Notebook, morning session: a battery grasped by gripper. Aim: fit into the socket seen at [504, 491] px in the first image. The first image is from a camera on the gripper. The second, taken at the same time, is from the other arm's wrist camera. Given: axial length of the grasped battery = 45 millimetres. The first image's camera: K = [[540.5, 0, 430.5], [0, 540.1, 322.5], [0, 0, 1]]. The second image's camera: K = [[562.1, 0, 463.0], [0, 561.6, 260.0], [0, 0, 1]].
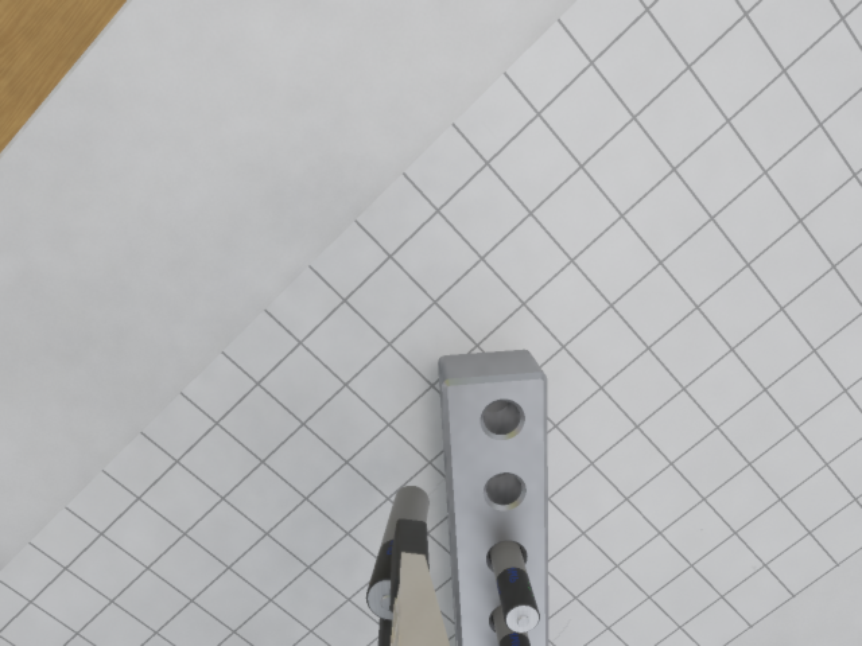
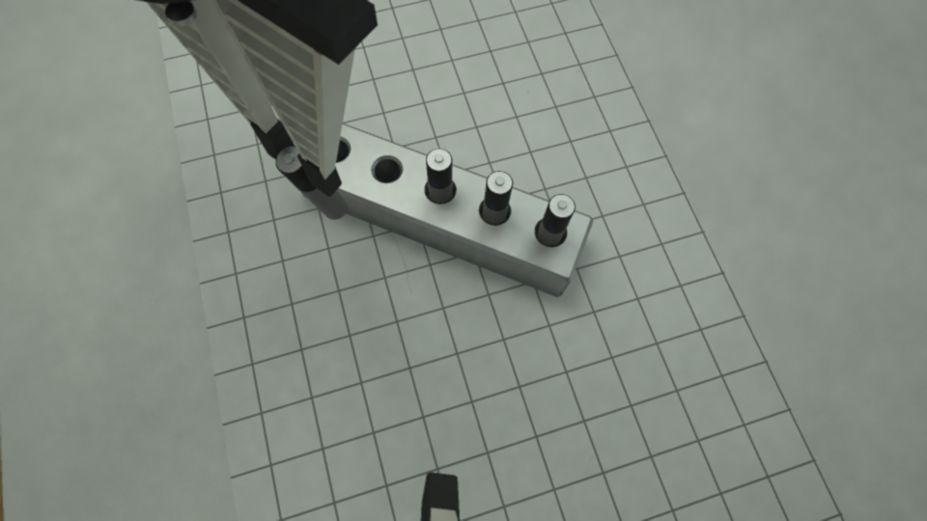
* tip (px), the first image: [412, 501]
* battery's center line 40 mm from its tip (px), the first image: [392, 588]
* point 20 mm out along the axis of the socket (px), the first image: [516, 531]
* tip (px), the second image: [336, 207]
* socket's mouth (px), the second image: [387, 169]
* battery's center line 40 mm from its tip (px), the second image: [295, 164]
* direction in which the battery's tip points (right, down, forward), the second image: [0.13, 0.28, 0.95]
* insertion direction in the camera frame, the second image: [-0.02, 0.34, 0.94]
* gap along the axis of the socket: 12.2 mm
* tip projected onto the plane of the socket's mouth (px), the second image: [341, 220]
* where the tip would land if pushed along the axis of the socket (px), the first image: [411, 479]
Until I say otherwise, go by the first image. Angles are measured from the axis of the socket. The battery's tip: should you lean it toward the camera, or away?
toward
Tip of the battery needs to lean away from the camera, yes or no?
No
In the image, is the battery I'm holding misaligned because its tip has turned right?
Yes
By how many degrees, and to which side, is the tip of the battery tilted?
6° to the right
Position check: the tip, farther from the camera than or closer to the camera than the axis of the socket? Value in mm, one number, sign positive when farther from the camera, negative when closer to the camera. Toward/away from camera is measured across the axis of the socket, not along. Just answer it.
-10.1
